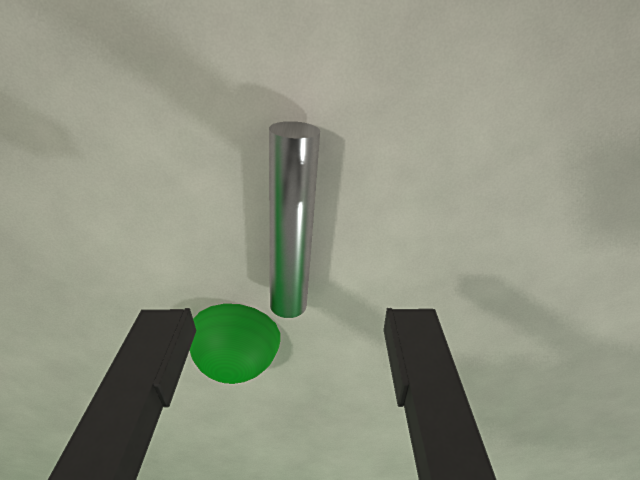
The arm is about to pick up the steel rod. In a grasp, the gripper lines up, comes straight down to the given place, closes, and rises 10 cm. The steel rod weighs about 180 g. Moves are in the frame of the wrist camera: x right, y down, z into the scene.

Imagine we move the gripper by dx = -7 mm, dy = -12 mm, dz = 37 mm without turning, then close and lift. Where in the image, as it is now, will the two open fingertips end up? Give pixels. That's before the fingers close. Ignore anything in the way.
[208, 271] and [354, 271]

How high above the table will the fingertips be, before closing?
18 mm

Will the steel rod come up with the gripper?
No.
